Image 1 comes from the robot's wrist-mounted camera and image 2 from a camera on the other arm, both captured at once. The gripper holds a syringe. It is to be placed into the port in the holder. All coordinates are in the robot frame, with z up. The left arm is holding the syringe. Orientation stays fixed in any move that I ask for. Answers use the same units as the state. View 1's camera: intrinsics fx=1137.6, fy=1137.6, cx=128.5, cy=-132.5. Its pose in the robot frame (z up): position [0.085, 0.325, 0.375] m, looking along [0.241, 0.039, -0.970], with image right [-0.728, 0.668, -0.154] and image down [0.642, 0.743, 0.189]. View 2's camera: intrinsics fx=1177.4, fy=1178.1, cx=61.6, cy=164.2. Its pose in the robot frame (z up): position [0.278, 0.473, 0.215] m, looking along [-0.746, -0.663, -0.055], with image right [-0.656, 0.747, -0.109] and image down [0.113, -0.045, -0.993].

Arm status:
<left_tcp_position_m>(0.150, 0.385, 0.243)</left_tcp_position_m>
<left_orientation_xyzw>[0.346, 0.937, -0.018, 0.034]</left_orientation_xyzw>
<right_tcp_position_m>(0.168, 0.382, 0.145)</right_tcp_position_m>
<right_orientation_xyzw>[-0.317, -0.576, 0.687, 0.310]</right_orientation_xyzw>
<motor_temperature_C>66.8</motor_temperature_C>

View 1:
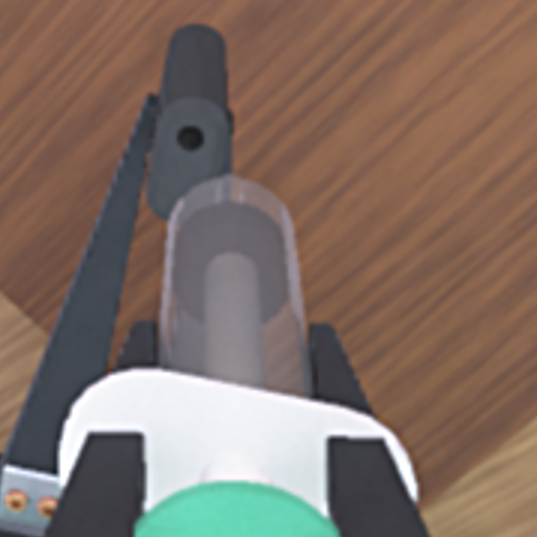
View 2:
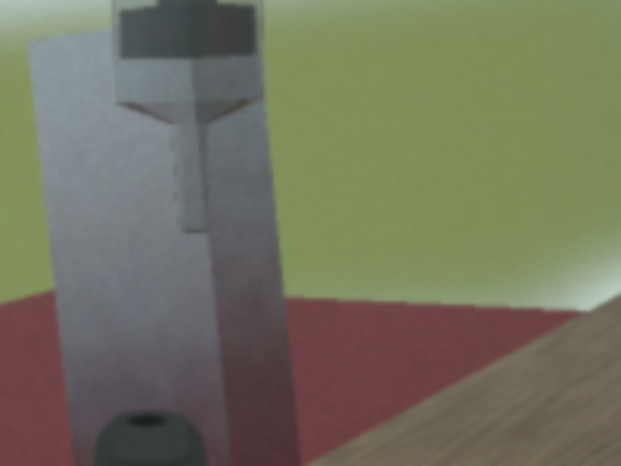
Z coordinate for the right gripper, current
0.145

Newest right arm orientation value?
[-0.317, -0.576, 0.687, 0.310]

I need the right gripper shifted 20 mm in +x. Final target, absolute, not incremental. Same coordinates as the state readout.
(0.188, 0.382, 0.145)
